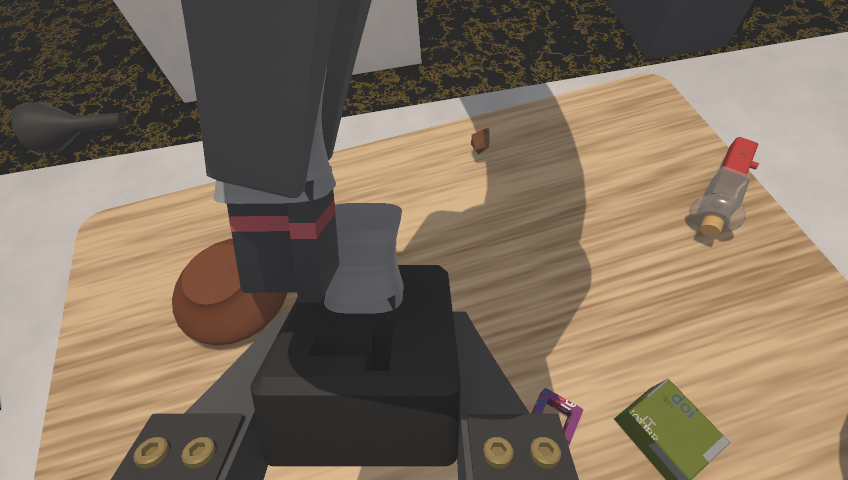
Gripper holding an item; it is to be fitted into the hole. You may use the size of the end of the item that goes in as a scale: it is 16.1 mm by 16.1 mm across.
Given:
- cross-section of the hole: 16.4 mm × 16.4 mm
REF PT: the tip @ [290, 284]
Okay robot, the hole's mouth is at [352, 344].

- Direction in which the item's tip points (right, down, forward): [0.01, 0.94, 0.33]
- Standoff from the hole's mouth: 14.0 mm
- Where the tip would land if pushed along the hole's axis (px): [298, 344]

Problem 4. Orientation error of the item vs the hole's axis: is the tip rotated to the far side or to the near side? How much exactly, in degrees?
Near side, 3°

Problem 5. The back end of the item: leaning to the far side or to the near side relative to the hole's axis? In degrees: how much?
Far side, 3°

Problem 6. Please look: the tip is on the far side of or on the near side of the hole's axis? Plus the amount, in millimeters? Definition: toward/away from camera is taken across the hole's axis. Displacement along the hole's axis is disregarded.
Far side, 3.1 mm
